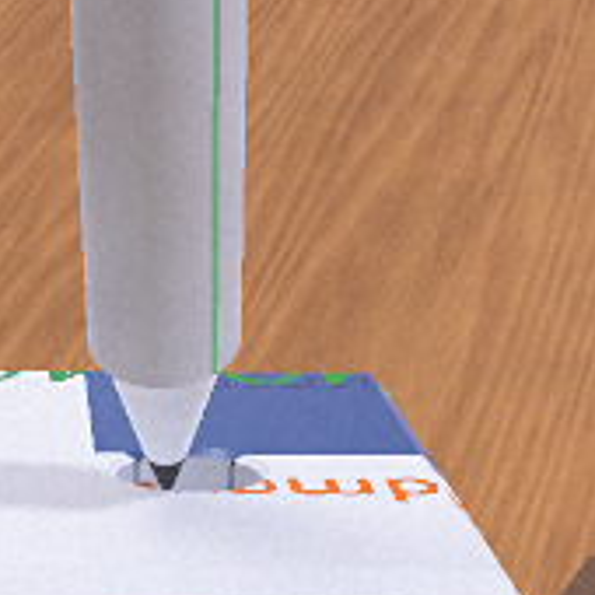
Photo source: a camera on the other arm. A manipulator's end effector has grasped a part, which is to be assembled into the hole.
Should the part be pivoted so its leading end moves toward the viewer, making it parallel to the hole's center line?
Yes

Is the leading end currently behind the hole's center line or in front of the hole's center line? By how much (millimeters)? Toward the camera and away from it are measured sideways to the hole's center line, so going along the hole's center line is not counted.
5 mm in front

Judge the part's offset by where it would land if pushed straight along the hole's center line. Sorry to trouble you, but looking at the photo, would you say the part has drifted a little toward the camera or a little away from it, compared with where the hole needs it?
toward

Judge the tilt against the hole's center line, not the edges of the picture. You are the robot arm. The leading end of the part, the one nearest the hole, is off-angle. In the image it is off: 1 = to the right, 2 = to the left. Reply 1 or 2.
1

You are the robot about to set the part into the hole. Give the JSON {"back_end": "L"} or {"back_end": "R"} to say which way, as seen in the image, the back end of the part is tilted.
{"back_end": "L"}

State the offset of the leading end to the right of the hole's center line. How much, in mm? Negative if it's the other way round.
-1
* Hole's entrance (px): (189, 468)
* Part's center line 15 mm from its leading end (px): (162, 256)
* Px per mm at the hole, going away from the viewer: 5.0
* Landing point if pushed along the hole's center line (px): (166, 494)
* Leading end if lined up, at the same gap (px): (189, 459)
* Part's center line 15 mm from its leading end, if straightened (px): (180, 202)
